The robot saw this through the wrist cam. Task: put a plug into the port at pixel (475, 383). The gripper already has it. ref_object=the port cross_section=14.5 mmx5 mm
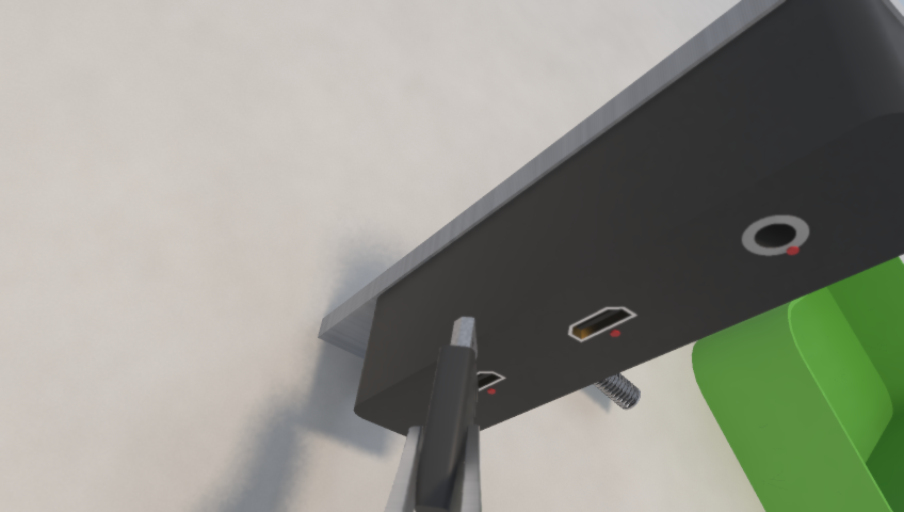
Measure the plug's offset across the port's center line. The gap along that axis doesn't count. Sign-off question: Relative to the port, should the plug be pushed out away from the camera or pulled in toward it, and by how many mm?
Out away from the camera, 25.5 mm
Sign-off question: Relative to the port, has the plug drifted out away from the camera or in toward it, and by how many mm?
In toward the camera, 25.5 mm
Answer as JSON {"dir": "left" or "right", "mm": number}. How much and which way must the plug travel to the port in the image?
{"dir": "right", "mm": 3.5}
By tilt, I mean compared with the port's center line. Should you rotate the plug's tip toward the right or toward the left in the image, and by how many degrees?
Toward the left, 2°
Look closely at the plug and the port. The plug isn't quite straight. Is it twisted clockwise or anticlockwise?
anticlockwise
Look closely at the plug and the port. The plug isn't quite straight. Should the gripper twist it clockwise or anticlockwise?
clockwise
